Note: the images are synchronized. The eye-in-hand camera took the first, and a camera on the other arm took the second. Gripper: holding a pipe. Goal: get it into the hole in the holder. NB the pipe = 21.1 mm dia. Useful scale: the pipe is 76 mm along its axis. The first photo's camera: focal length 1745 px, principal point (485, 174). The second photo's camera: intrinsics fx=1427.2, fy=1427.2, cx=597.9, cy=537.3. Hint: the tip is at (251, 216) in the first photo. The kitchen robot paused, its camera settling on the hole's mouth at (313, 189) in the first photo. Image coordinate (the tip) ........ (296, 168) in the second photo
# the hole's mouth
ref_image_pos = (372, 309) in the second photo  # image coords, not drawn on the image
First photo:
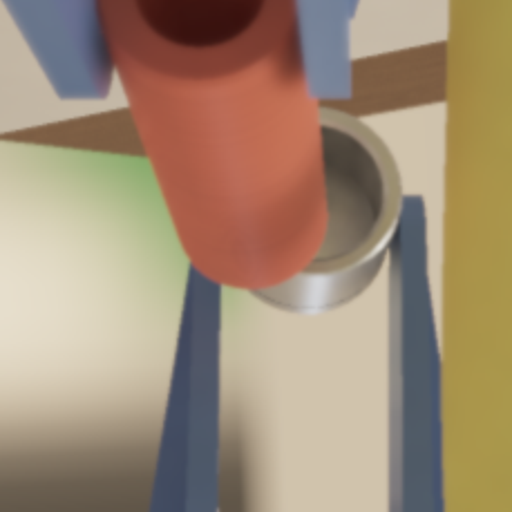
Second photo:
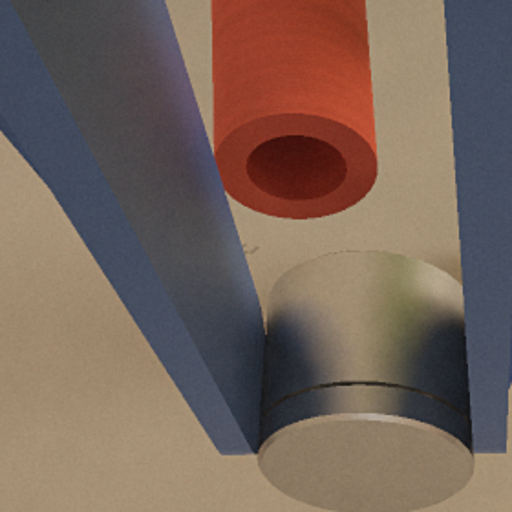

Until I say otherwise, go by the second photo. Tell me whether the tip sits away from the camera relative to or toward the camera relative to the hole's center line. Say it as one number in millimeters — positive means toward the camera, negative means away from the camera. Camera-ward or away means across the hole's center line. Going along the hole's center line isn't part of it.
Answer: 8
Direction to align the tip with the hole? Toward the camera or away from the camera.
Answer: away
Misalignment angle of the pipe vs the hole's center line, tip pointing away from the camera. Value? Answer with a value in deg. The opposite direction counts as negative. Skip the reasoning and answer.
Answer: -1
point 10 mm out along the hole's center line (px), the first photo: (317, 168)
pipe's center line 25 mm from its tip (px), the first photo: (238, 157)
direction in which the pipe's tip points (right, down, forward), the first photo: [-0.06, 0.32, 0.94]
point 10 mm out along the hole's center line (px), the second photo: (374, 247)
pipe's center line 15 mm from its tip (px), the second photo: (293, 81)
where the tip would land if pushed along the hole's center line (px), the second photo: (290, 267)
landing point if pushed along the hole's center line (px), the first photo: (249, 248)
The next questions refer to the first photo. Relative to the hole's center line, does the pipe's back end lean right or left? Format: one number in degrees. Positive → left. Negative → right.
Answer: 5
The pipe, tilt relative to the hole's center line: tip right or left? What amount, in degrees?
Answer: 5° right
